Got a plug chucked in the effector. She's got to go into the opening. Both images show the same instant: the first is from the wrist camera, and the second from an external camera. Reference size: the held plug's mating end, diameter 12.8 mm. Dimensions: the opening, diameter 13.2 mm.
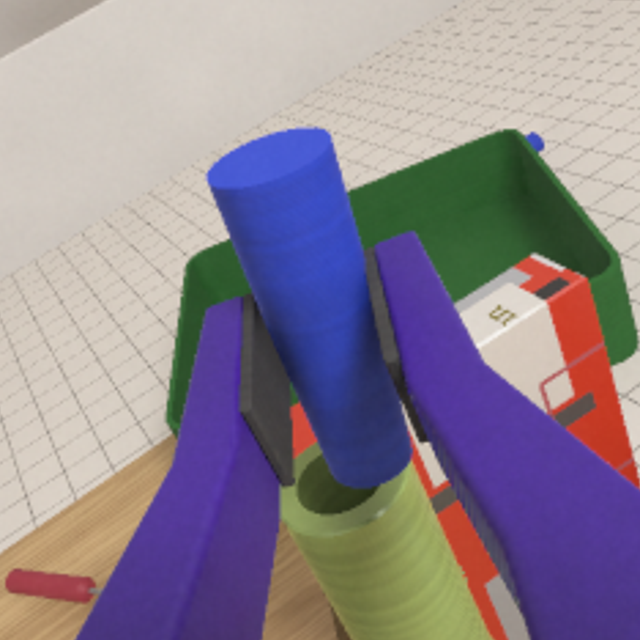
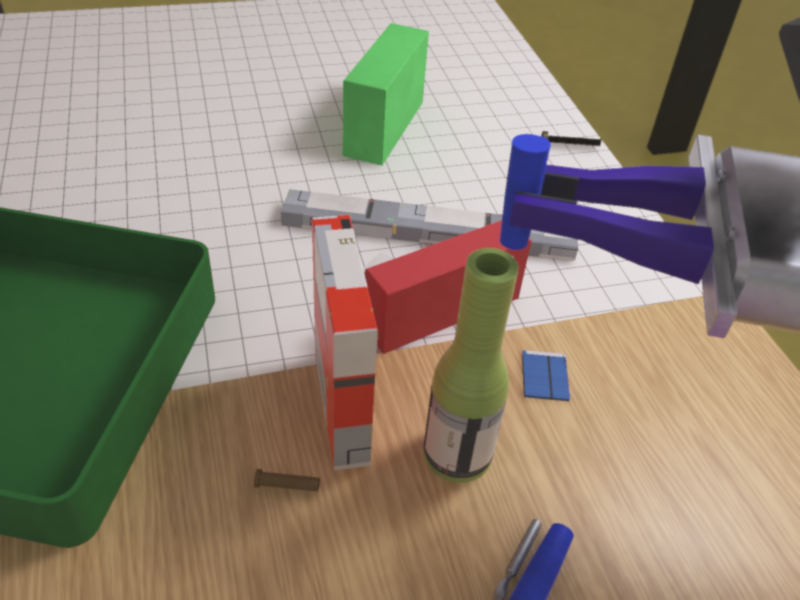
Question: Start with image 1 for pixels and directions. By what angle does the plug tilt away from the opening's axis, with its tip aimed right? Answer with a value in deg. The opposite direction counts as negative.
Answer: -5
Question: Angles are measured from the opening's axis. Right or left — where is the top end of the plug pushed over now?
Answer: It is pushed over to the right.
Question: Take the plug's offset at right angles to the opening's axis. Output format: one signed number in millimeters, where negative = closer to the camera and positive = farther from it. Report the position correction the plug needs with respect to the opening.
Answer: 8
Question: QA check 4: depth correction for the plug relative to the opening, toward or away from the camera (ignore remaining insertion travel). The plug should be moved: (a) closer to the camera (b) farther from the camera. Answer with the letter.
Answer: b
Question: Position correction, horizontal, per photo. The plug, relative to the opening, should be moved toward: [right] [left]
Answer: Left
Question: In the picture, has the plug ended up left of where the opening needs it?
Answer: No
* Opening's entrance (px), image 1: (340, 477)
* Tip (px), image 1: (370, 456)
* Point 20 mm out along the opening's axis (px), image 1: (285, 370)
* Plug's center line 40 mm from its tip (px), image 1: (273, 173)
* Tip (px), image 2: (513, 241)
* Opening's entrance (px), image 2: (492, 264)
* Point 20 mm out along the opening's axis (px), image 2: (500, 223)
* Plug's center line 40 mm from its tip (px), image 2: (530, 147)
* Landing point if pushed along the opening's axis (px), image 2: (510, 256)
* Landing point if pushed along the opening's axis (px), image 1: (389, 496)
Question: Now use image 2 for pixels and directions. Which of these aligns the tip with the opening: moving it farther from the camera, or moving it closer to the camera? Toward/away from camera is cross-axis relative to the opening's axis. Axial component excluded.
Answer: Closer
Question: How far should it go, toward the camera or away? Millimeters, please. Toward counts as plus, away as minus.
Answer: +6 mm
